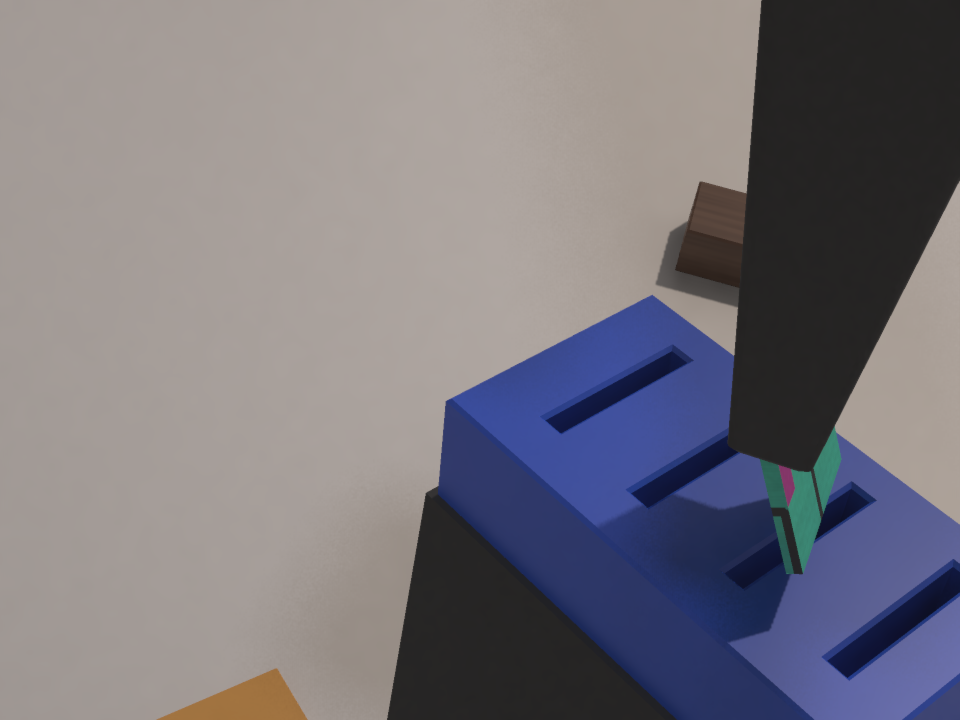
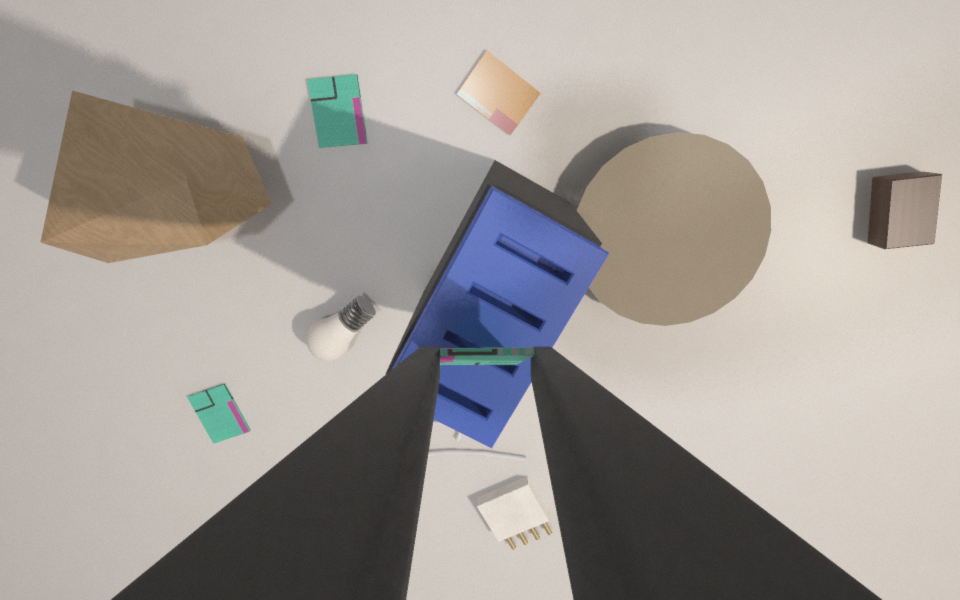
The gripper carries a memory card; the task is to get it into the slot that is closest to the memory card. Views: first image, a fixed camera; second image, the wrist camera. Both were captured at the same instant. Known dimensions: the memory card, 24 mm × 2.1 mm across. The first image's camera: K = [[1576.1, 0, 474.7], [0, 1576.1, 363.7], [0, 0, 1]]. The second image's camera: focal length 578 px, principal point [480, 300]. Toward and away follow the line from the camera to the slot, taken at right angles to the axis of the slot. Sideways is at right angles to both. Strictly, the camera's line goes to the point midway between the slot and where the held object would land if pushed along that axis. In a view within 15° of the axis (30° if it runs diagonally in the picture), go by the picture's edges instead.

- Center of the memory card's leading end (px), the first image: [815, 515]
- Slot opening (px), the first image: [800, 533]
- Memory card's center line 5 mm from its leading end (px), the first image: [808, 483]
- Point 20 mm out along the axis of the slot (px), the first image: [834, 423]
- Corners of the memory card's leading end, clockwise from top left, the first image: [826, 460], [841, 460], [803, 575], [786, 574]
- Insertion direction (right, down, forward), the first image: [-0.07, 0.74, 0.67]
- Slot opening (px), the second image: [480, 353]
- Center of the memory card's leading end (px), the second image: [477, 361]
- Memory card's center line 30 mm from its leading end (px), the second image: [487, 352]
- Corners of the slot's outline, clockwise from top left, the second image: [447, 330], [517, 366], [512, 375], [442, 339]
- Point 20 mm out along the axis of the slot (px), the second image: [480, 375]
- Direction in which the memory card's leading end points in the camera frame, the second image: [-0.08, 0.18, 0.98]
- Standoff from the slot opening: 4.8 mm
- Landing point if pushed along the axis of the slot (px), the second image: [477, 356]
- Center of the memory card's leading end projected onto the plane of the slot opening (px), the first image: [807, 540]

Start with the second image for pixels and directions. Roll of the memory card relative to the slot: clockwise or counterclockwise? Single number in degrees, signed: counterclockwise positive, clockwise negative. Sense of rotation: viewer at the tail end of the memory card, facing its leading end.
+29

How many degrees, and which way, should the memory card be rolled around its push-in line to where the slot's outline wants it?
29° clockwise.

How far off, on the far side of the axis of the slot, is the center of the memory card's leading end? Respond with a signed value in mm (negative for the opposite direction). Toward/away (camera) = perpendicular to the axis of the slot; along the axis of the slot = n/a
+1.1

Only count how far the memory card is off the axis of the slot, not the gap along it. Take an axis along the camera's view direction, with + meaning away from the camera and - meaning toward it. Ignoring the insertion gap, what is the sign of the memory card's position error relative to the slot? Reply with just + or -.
+

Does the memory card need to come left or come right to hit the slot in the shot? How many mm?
Right, 0.7 mm

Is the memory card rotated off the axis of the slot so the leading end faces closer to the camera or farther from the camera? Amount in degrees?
Farther, 23 degrees

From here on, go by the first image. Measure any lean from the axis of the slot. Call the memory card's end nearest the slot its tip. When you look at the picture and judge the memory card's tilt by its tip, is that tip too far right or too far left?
The tip is too far right.

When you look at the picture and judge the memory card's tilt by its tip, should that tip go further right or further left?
The tip should go further left.
